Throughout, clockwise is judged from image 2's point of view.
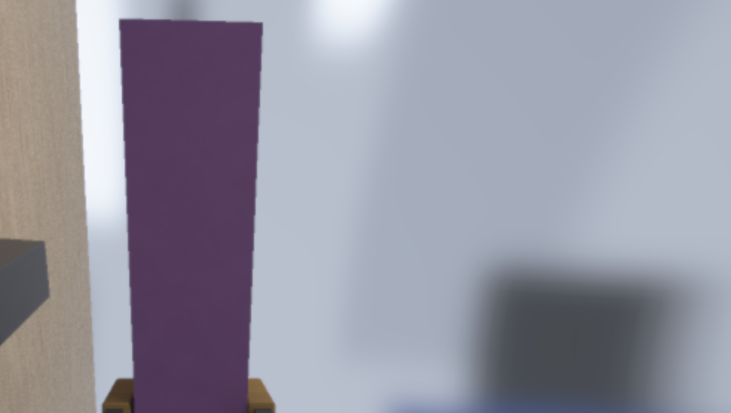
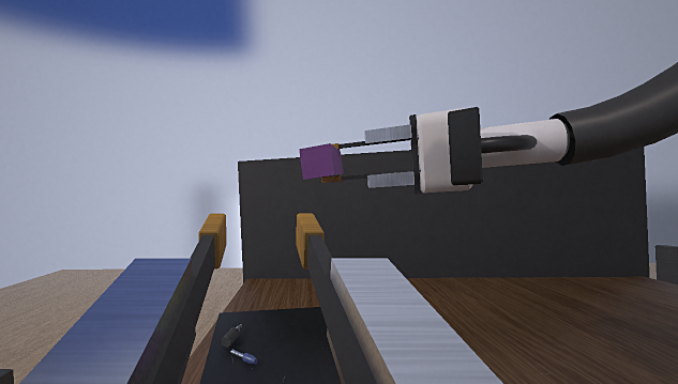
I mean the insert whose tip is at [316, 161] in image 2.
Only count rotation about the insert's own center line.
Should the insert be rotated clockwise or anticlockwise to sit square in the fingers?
Clockwise
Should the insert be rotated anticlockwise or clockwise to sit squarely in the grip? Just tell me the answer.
Clockwise
